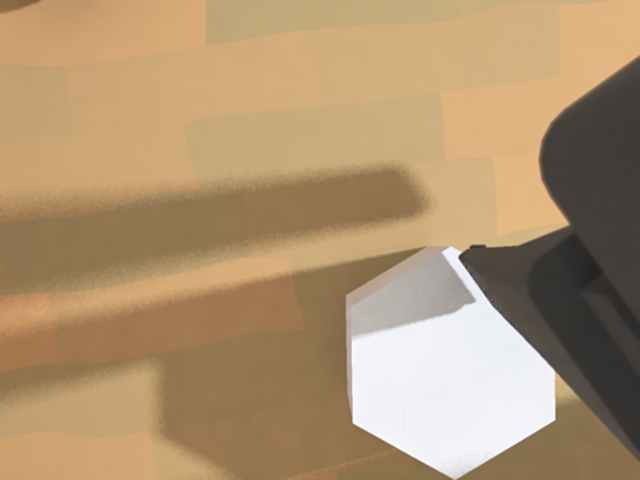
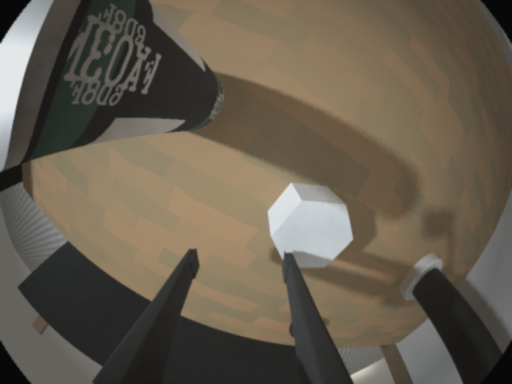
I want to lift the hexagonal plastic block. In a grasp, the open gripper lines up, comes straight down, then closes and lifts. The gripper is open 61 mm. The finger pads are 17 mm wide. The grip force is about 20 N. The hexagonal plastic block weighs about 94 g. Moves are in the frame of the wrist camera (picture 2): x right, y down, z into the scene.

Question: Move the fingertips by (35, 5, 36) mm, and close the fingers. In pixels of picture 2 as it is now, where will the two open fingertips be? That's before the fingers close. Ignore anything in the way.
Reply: (248, 250) and (314, 249)

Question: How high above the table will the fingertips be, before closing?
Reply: 12 mm

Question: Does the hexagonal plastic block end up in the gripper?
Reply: No.

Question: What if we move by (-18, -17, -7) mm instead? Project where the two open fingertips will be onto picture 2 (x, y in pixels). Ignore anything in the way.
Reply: (169, 235) and (257, 240)
